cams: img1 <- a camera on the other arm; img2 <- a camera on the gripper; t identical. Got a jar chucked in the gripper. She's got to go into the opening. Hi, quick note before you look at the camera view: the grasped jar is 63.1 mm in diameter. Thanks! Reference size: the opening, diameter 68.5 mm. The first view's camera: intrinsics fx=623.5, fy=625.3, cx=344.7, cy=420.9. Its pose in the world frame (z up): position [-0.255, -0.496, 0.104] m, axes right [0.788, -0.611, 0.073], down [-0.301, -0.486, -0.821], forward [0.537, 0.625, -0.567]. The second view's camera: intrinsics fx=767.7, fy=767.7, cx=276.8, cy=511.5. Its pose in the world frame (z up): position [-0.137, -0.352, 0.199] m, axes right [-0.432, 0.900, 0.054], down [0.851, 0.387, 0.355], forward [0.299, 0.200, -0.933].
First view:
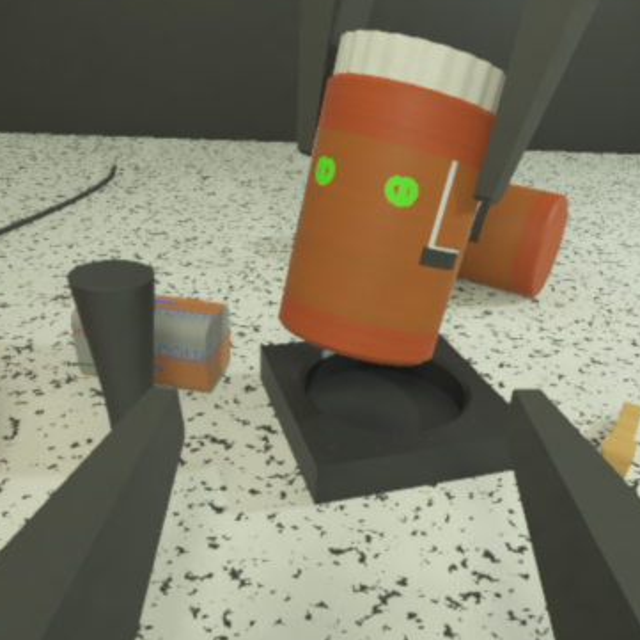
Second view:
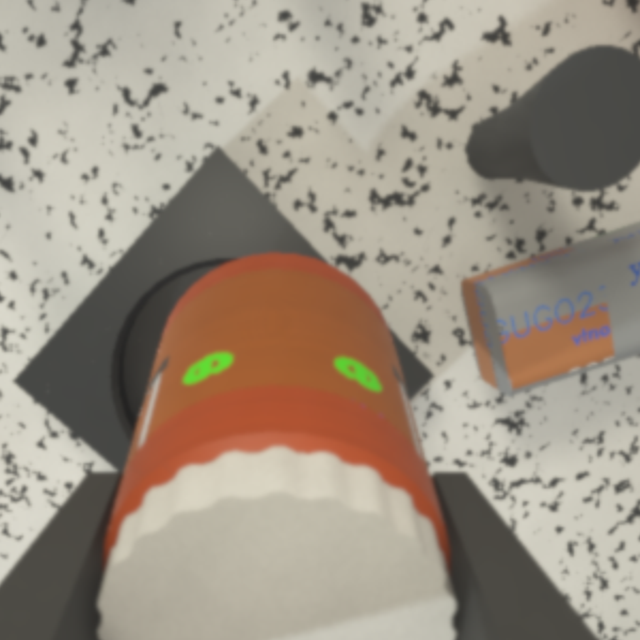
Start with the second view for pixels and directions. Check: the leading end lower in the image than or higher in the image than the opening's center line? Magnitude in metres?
Higher, 0.0090 m

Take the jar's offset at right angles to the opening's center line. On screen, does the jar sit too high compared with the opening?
Yes

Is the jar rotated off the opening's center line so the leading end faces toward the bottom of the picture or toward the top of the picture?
Up

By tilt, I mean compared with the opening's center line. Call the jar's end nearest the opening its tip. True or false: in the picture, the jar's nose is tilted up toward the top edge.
True

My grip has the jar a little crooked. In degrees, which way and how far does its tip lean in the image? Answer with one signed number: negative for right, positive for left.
-3°

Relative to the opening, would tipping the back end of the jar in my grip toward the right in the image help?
Yes

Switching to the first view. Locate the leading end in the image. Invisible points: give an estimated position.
(354, 338)

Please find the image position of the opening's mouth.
(385, 382)

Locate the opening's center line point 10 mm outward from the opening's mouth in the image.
(388, 361)

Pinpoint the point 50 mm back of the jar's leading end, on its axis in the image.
(387, 210)

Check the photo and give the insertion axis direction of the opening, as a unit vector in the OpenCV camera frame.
[-0.07, 0.82, 0.57]

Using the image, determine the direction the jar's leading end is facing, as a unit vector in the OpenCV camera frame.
[-0.24, 0.91, 0.35]

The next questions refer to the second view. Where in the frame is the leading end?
(277, 366)

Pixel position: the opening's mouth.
(232, 384)

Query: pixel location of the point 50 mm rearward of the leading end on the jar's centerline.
(277, 469)

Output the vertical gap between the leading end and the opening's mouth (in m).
0.0208 m

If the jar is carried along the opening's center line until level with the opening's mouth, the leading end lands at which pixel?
(273, 353)

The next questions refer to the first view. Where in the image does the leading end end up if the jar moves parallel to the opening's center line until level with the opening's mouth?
(350, 383)

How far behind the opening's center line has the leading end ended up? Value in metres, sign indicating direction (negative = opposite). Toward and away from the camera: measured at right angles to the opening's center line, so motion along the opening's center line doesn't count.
-0.0039

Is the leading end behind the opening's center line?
No

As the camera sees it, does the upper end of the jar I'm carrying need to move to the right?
No

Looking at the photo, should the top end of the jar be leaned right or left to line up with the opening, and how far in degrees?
Left, 9°
